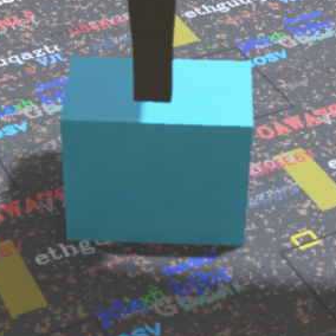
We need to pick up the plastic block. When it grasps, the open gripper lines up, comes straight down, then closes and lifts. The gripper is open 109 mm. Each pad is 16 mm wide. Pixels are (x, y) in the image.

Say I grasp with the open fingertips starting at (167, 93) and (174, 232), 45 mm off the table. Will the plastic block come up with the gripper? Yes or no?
Yes
